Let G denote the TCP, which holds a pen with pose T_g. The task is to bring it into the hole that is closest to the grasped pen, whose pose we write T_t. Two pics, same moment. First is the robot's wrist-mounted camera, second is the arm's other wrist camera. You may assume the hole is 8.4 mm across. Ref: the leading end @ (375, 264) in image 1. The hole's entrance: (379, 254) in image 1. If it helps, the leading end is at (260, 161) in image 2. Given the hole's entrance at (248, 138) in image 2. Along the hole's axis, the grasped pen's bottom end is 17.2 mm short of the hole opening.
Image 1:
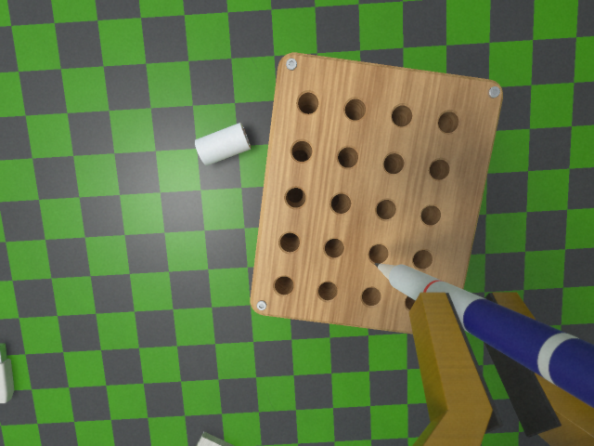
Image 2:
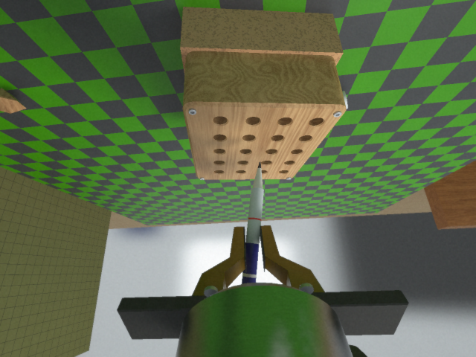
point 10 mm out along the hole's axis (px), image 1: (386, 260)
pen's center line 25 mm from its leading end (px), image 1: (412, 282)
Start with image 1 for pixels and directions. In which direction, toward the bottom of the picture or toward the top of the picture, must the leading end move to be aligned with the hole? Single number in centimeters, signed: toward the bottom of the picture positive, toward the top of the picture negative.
0.04
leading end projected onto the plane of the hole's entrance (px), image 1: (364, 253)
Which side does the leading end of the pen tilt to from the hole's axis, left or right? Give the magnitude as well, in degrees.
9° left
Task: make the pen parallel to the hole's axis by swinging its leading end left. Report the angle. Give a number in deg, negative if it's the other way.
-9
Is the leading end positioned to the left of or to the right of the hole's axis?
left
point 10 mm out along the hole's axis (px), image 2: (249, 152)
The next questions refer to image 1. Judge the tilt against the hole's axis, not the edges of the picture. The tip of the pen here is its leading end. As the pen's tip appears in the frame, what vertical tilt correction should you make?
Tip tilted up
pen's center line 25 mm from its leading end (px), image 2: (256, 199)
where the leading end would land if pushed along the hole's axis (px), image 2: (258, 138)
